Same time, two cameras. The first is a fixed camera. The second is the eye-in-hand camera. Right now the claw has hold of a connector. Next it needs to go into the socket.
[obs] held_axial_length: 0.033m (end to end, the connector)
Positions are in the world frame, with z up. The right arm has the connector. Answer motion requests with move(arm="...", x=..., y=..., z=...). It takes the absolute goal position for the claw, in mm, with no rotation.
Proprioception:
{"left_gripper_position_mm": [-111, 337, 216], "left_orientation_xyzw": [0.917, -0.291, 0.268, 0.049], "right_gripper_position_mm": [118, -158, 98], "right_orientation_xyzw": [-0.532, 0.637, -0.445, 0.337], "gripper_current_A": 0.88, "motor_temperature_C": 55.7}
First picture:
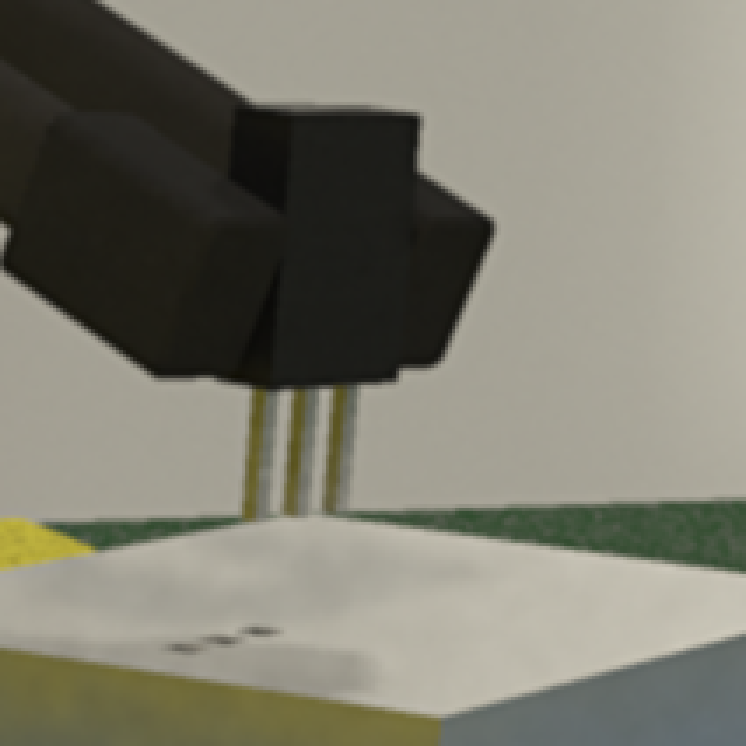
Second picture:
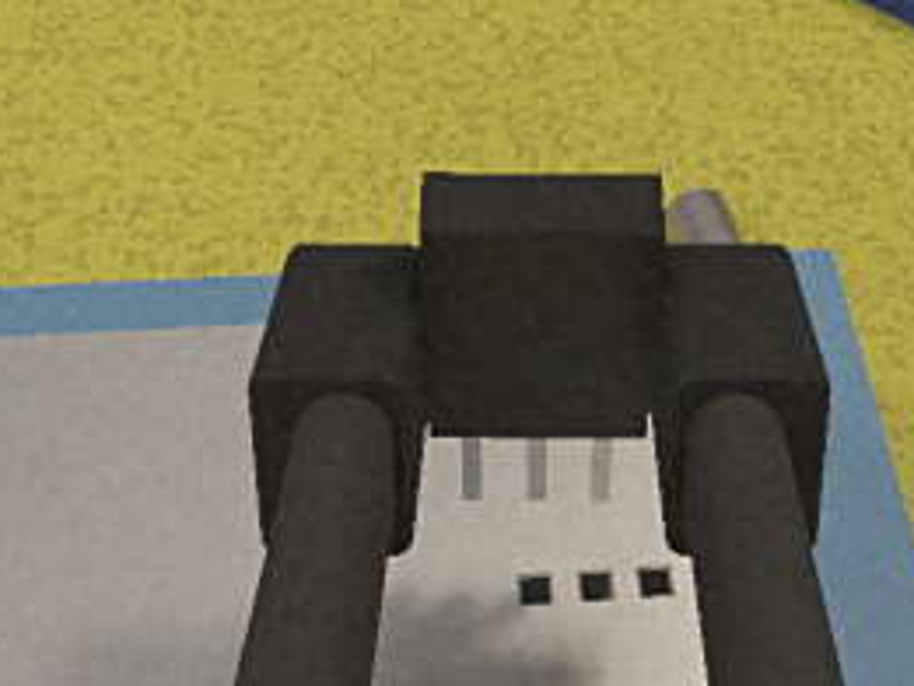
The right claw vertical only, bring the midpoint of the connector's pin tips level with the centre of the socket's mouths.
move(arm="right", x=118, y=-158, z=88)

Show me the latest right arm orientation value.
[-0.532, 0.637, -0.445, 0.337]
